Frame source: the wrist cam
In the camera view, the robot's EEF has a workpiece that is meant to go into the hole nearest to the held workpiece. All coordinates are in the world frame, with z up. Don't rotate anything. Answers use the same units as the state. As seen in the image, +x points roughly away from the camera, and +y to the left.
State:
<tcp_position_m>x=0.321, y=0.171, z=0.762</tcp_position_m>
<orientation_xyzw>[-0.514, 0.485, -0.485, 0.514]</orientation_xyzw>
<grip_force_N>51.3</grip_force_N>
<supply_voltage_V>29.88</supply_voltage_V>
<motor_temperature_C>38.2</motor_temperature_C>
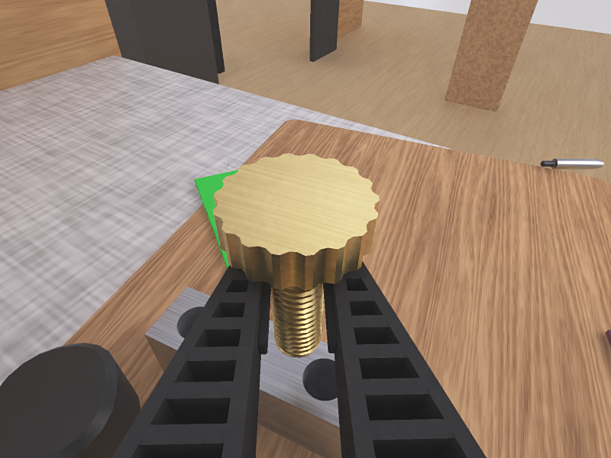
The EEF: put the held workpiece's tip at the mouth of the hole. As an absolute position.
x=0.321, y=0.161, z=0.733
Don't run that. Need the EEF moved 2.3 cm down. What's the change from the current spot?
x=0.000, y=0.000, z=-0.023
